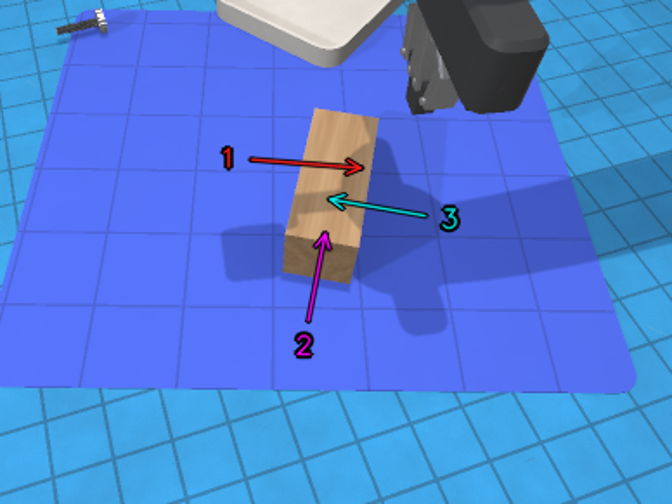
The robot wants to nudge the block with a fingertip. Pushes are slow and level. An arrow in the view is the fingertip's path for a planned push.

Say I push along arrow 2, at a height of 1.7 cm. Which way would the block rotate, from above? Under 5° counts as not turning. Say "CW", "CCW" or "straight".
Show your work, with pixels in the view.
The push goes from (308, 321) to (325, 234).
In the view, it goes mostly up.
The center of mass is at (331, 193).
The push's line passes through the center of mass.
Pushing up, through the center of mass, slides it with almost no turn.
Answer: straight
